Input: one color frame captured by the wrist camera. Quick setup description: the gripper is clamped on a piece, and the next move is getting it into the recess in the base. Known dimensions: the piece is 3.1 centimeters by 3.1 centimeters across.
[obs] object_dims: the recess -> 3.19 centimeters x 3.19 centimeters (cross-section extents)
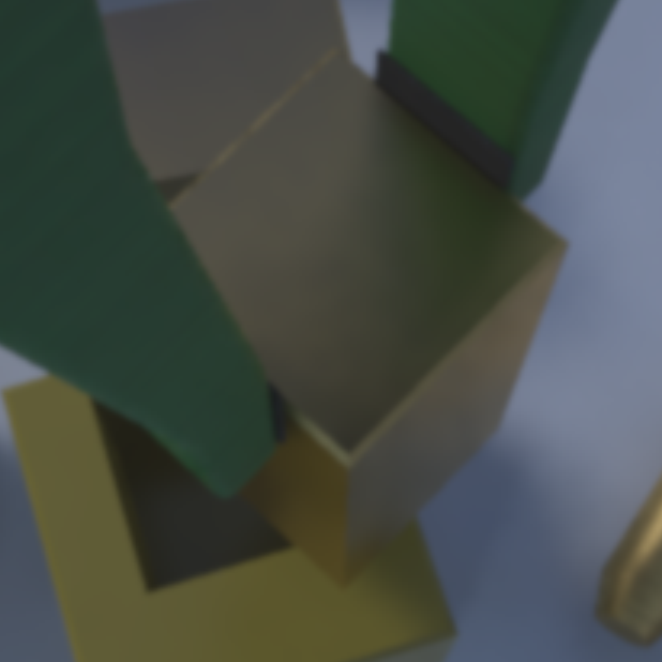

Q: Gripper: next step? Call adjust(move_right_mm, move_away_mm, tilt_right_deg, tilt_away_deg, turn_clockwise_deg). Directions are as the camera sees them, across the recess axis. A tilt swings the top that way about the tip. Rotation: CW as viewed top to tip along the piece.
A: adjust(-17.2, 2.8, 0, 0, 29)
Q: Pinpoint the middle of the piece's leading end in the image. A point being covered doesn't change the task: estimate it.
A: (338, 435)
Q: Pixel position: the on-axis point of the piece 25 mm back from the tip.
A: (339, 377)
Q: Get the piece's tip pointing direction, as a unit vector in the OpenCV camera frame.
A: [0.03, 0.26, 0.97]
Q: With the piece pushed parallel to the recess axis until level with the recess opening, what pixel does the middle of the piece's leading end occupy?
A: (338, 463)
